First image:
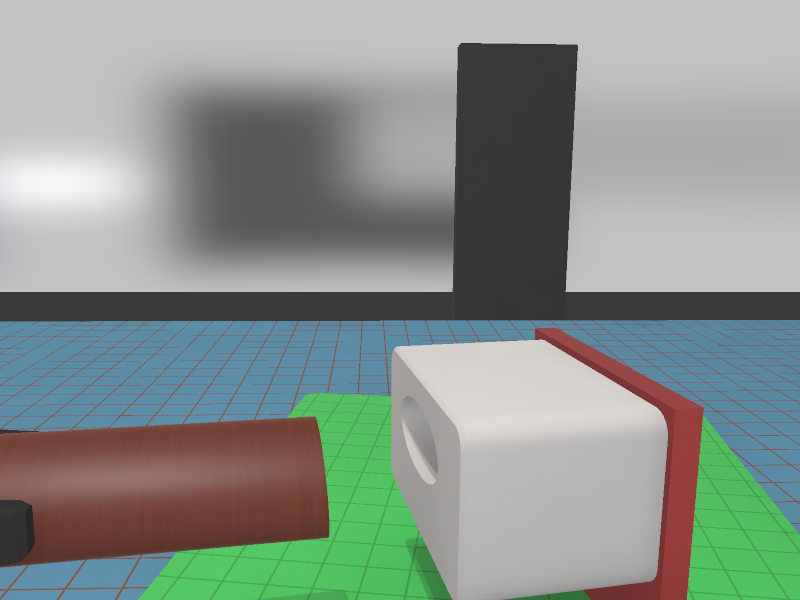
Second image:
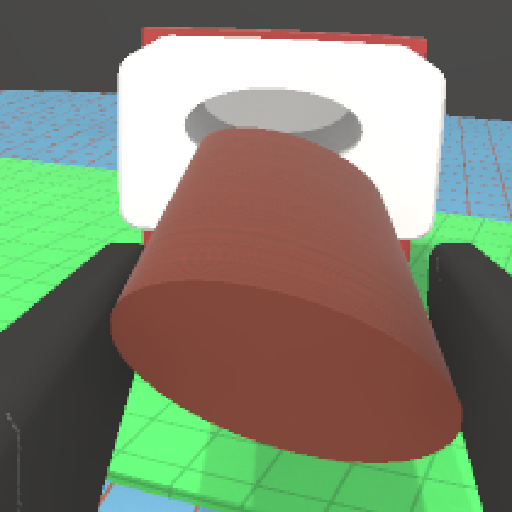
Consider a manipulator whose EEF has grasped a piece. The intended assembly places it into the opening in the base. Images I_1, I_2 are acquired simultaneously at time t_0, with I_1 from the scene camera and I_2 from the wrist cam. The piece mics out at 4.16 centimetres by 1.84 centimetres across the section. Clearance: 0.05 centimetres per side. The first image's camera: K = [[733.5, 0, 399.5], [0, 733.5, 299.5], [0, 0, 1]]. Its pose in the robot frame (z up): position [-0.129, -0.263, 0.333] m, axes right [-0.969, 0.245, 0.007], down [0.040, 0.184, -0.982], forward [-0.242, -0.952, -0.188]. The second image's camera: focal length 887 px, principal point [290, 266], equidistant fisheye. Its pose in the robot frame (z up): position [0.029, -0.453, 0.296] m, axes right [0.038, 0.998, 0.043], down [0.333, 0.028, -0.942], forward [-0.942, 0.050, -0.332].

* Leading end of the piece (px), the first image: [320, 472]
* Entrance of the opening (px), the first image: [417, 437]
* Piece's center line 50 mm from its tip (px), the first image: [119, 487]
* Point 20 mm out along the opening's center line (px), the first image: [345, 443]
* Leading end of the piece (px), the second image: [291, 179]
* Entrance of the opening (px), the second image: [273, 128]
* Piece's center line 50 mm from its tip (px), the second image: [291, 252]
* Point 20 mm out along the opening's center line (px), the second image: [271, 144]
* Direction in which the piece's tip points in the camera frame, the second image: [0.00, -0.32, 0.95]
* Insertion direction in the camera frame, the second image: [0.00, -0.33, 0.94]
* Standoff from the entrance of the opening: 27 mm
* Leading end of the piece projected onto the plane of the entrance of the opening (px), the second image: [291, 153]
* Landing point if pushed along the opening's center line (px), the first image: [421, 464]
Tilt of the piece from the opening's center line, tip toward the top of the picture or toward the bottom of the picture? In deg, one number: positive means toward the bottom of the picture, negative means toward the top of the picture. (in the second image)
+0.5
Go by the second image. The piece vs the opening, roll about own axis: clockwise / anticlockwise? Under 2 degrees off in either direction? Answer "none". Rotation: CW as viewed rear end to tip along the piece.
Clockwise
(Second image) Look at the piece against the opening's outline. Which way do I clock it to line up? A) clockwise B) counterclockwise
B
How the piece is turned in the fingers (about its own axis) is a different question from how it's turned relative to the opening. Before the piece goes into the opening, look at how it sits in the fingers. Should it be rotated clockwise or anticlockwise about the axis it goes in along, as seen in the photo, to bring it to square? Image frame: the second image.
It should be rotated anticlockwise.
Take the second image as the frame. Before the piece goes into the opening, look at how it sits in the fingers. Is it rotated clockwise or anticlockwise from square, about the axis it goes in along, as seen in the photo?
It's rotated clockwise from square.
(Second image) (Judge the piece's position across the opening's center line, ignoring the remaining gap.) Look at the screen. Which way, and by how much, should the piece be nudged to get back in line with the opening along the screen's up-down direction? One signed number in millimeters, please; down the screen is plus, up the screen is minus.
-6 mm
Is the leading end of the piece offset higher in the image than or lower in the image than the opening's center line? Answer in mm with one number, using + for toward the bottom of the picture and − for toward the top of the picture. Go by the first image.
+7
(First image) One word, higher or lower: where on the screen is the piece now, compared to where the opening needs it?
lower
